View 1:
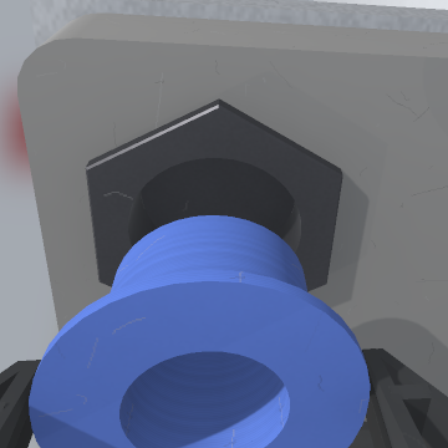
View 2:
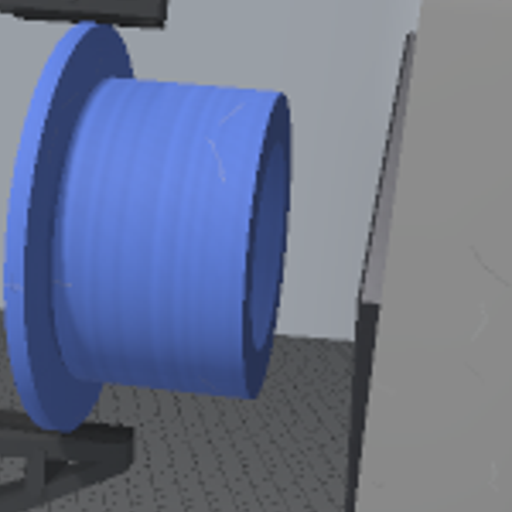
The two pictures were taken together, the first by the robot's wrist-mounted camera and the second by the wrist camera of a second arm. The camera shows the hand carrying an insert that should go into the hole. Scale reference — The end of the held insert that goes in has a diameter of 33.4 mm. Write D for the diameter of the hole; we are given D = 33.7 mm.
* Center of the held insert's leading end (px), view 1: (211, 295)
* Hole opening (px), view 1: (216, 232)
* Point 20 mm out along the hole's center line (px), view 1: (208, 311)
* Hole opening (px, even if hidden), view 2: (386, 265)
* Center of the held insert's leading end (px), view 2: (269, 246)
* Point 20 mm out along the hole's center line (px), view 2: (201, 239)
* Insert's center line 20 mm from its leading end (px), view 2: (91, 228)
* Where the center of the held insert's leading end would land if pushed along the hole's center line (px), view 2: (389, 263)
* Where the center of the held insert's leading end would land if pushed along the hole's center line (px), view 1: (216, 245)
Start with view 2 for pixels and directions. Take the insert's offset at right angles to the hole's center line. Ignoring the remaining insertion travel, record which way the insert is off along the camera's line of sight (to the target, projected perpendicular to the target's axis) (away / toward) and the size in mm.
Away, 3.3 mm
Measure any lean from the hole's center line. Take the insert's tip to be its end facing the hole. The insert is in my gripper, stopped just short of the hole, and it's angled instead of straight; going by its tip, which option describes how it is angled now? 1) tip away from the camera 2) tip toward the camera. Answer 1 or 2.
1
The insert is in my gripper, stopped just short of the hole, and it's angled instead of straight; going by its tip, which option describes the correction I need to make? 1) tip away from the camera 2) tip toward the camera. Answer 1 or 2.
2
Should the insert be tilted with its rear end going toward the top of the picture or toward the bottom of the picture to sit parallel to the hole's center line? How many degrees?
Up, 2.4°
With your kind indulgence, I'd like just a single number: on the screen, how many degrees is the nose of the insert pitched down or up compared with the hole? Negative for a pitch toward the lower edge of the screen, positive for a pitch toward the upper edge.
+2.4°
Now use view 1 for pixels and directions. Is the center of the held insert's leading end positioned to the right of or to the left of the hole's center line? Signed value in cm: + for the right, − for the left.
0.02
